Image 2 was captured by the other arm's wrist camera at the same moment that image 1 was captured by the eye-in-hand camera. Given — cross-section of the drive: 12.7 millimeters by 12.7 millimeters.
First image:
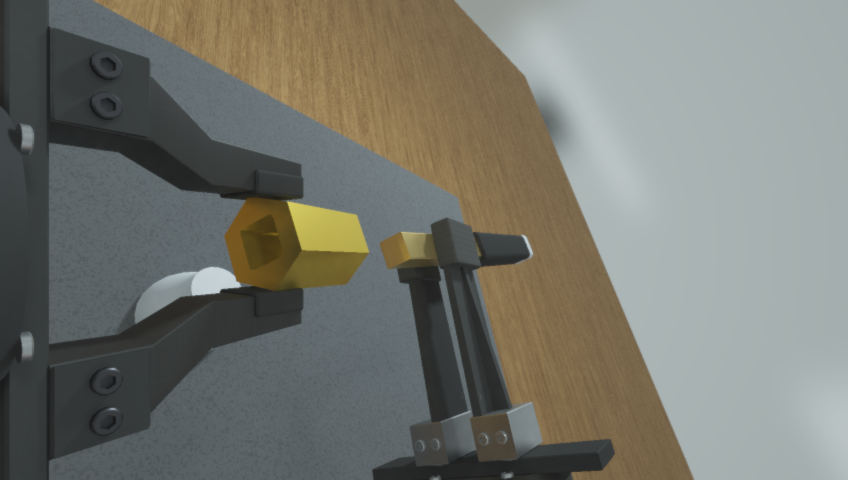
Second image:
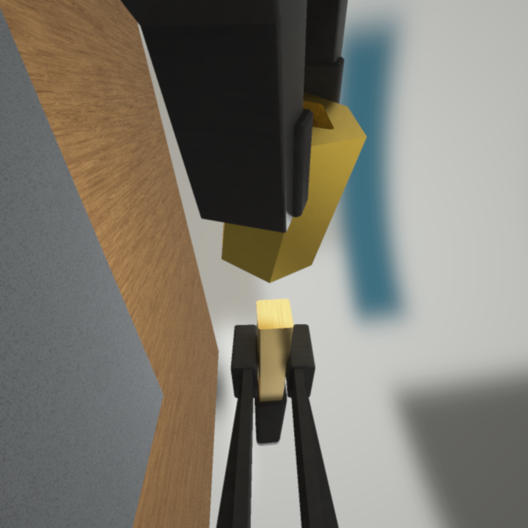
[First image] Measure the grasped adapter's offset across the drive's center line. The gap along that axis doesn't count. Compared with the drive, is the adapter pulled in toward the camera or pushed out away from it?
Pushed out

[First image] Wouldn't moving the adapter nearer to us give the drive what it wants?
Yes

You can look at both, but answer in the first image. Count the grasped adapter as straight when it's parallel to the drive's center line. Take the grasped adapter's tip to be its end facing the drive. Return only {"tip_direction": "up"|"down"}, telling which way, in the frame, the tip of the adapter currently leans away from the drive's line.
{"tip_direction": "down"}

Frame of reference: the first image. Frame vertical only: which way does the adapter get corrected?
Toward the bottom

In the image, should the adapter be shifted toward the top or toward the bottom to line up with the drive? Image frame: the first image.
Toward the bottom

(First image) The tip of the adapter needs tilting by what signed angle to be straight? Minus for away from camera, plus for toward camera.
+9°
